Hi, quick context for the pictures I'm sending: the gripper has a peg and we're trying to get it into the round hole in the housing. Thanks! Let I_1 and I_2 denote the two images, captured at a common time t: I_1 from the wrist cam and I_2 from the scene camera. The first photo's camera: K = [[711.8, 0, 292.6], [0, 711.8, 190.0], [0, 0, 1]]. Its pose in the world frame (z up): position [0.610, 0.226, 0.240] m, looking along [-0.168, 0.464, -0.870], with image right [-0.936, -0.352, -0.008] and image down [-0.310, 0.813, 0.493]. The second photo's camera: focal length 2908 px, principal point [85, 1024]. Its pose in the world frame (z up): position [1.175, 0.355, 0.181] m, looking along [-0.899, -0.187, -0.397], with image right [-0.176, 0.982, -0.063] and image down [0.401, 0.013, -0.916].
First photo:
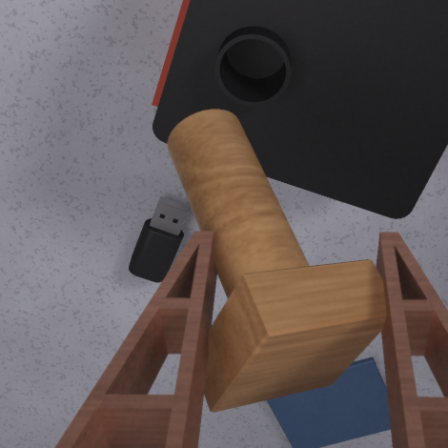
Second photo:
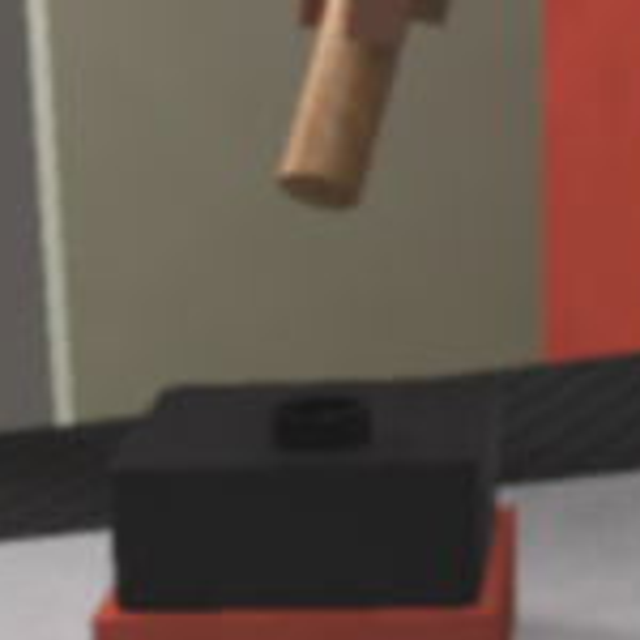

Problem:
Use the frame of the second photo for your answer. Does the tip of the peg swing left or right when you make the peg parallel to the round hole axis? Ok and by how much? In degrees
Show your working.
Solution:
Tip at [318, 191]
20 mm back along its center line: [345, 93]
If it were straight, that would be at [315, 81]
The difference has a component of 30.8 px right
At about 5.31 px/mm, that's 30.8 / 5.31 = 5.8 mm
Its tail end leans asin(5.8 / 20) = 17° that way, so its tip points left
=> right, 17°
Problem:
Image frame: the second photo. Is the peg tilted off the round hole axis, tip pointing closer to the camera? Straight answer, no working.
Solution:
yes
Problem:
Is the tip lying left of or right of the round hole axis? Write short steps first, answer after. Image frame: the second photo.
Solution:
Tip at [318, 191], round hole at [319, 405]
Gap along the axis ≈ 42.3 mm
Pushed straight in, it lands at [325, 413]
Its miss has a component of 5.5 px right
Scale that way ≈ 5.09 px/mm
Offset = 5.5 / 5.09 = 1.1 mm
=> right
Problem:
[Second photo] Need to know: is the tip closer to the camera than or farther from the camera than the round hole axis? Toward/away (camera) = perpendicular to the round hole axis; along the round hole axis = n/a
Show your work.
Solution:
The second photo: tip at [318, 191], round hole at [319, 405]
The first photo: tip at [204, 136], round hole at [252, 71]
Let g be the gap along the axis, d the offset away from the second photo's camera, and s the offset to the right in the second photo
s ≈ 1.1 mm
In the second photo it looks 39.9 mm out along the axis: 0.98 g + 0.2 d = 39.9
In the first photo it looks -7.9 mm across the axis (right is positive): 1.0 d - 0.07 s = -7.9
Solving: g = 42.3 mm, d = -7.8 mm
=> closer
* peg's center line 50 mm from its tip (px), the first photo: [295, 342]
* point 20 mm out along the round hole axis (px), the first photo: [248, 100]
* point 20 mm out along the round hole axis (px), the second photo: [316, 303]
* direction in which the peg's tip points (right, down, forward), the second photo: [-0.27, 0.96, -0.08]
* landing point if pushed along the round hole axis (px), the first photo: [223, 68]
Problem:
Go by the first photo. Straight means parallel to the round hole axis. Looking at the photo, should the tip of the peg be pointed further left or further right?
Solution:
It should be pointed further right.
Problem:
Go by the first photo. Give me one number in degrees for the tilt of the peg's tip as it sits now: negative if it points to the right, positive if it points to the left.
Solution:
+28°
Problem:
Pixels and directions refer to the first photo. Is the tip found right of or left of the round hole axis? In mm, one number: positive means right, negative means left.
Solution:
-7.8
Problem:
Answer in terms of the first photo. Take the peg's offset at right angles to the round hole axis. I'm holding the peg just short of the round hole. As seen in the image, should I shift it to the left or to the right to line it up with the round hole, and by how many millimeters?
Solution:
To the right, 7.8 mm
